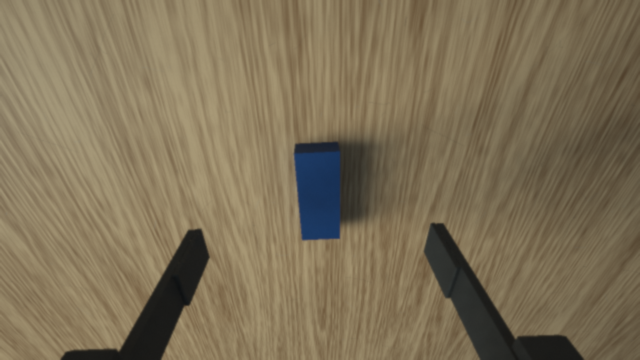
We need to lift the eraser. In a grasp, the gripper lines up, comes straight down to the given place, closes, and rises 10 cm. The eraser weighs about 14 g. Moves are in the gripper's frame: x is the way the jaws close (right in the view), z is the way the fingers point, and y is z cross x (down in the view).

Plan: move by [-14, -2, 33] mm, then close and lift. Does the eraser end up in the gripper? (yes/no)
yes
